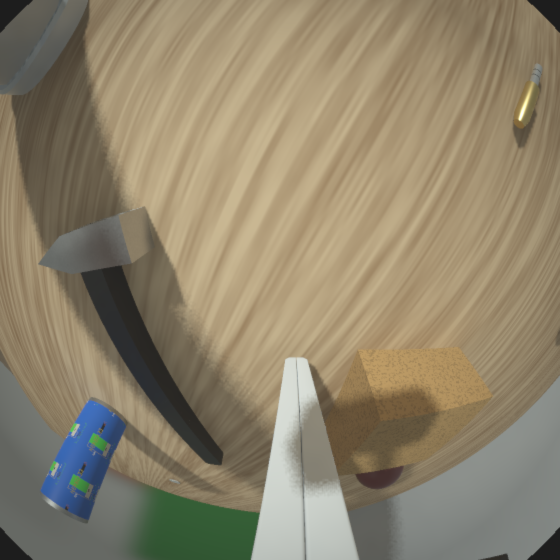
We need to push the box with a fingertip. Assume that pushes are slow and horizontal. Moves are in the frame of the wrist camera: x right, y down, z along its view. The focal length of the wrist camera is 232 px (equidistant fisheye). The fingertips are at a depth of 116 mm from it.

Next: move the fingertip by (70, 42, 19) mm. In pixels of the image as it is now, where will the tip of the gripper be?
(392, 399)

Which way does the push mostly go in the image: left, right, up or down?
right

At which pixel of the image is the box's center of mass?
(400, 417)

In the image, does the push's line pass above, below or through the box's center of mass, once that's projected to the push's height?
Through it

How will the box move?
It slides along with almost no turn.
